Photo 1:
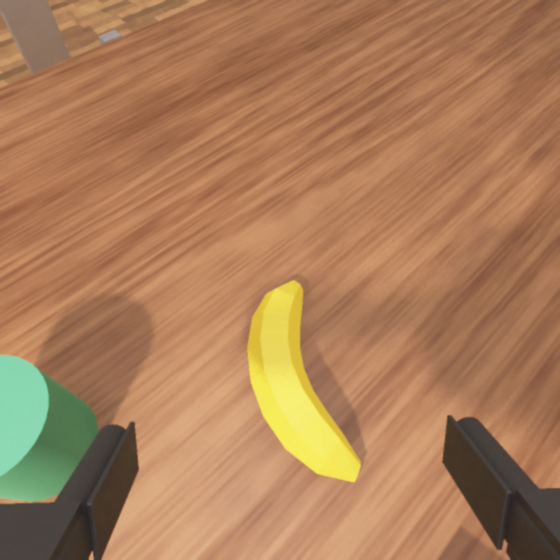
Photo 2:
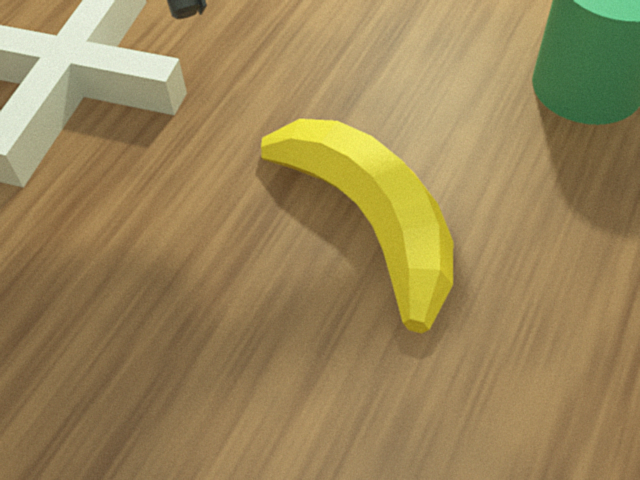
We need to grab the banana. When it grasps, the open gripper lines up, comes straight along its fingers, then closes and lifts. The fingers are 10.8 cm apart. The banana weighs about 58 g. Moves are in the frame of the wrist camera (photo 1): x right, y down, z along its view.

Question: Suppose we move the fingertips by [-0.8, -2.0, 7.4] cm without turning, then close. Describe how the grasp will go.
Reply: The fingers miss it, and close on air.
